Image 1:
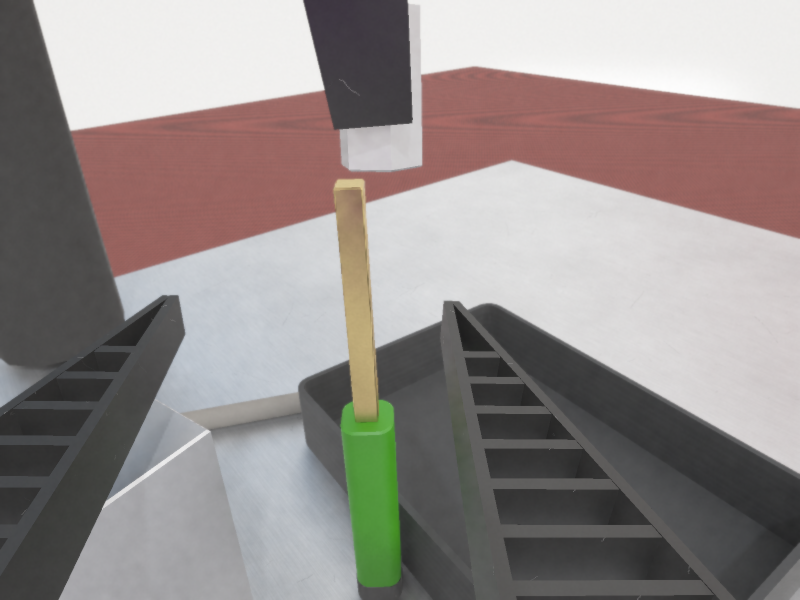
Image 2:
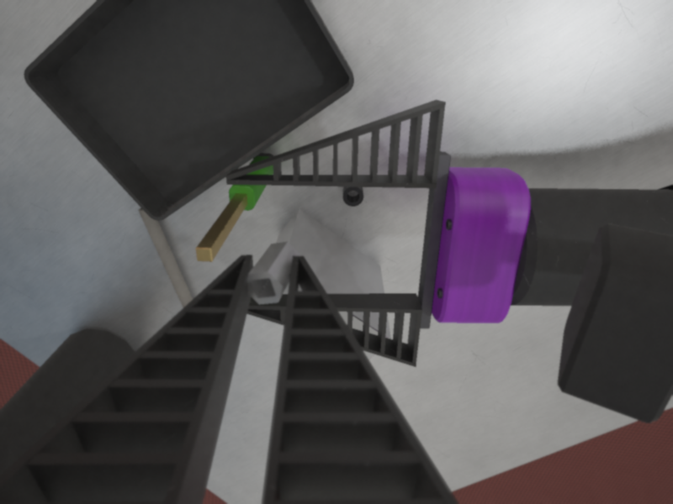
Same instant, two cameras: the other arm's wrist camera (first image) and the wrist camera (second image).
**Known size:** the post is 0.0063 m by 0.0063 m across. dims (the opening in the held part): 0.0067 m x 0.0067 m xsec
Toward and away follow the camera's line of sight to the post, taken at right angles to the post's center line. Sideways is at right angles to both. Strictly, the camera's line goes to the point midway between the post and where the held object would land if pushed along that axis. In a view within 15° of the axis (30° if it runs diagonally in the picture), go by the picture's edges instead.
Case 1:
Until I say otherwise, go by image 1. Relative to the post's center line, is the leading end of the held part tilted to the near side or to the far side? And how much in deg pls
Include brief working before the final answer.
Leading end at (381, 166)
10 mm back along its center line: (378, 98)
If it were straight, that would be at (377, 99)
The difference has a component of 2.0 px to the far side
At about 1.32 px/mm, that's 2.0 / 1.32 = 1.5 mm
Its tail end leans asin(1.5 / 10) = 9° that way, so its leading end points to the near side
Final answer: 9 degrees to the near side
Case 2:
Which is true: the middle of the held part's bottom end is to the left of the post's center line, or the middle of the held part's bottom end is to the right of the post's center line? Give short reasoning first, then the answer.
Leading end at (381, 166), post at (348, 183)
Gap along the axis ≈ 13.9 mm
Pushed straight on, it lands at (385, 247)
Its miss has a component of 31.5 px right
Scale that way ≈ 5.18 px/mm
Offset = 31.5 / 5.18 = 6.1 mm
Final answer: Right
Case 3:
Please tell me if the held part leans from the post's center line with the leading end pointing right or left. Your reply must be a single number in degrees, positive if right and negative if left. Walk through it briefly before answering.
Leading end at (381, 166)
10 mm back along its center line: (378, 98)
If it were straight, that would be at (377, 99)
The difference has a component of 1.4 px right
At about 6.73 px/mm, that's 1.4 / 6.73 = 0.2 mm
Its tail end leans asin(0.2 / 10) = 1° that way, so its leading end points left
Final answer: -1
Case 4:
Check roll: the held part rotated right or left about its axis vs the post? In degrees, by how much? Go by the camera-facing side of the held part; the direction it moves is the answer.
16 degrees right
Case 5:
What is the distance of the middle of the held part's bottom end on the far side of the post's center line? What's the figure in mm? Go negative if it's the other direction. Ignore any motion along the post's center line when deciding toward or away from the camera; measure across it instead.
-35.2
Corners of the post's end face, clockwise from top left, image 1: (337, 179), (362, 179), (360, 186), (335, 187)
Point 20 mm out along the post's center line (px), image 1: (341, 88)
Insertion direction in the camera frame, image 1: [0.03, 0.87, 0.49]
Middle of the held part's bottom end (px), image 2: (284, 256)
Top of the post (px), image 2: (203, 255)
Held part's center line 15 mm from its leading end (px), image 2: (270, 276)
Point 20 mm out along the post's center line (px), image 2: (186, 281)
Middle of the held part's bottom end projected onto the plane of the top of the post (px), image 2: (289, 239)
